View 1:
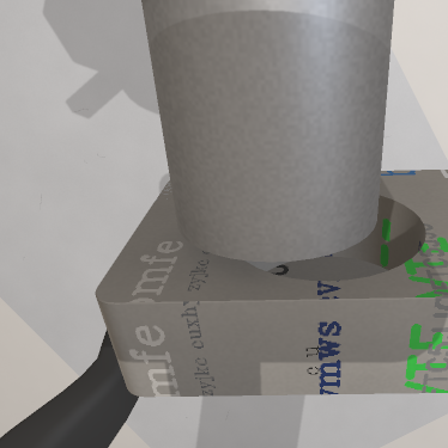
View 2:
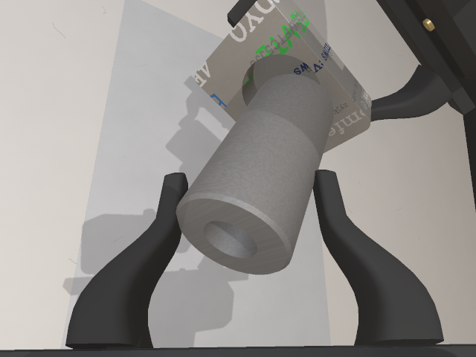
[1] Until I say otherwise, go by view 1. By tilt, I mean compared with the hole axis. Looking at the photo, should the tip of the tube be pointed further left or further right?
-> It should be pointed further right.

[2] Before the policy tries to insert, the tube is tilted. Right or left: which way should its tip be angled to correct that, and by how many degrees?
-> Right, 2 degrees

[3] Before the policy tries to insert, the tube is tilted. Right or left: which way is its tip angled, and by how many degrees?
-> Left, 2 degrees

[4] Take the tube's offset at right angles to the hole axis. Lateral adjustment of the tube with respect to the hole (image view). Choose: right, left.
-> Right

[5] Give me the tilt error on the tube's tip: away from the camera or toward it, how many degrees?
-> Toward the camera, 2°

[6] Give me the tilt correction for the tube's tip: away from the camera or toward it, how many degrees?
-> Away from the camera, 2°
